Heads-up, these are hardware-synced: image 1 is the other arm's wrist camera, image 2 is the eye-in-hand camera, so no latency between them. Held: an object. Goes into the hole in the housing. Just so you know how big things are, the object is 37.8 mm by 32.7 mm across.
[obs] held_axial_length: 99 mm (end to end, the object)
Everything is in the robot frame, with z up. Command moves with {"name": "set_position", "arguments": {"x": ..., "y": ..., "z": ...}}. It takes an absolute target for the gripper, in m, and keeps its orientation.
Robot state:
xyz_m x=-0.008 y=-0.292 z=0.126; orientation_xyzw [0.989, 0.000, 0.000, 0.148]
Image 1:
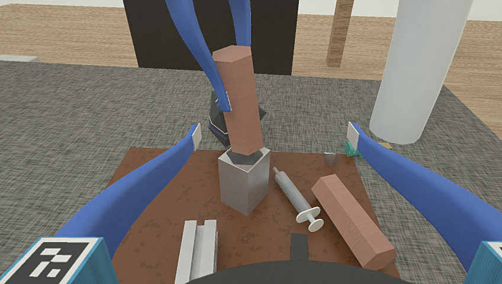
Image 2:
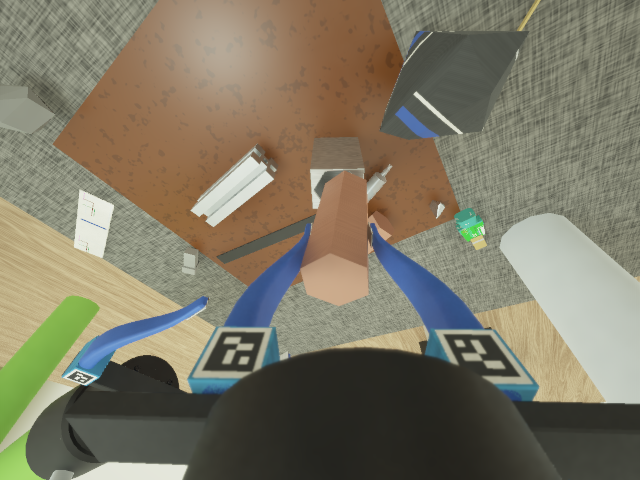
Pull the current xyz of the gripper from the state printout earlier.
x=-0.008 y=-0.292 z=0.126

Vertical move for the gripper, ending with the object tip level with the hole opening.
{"name": "set_position", "arguments": {"x": -0.008, "y": -0.292, "z": 0.119}}
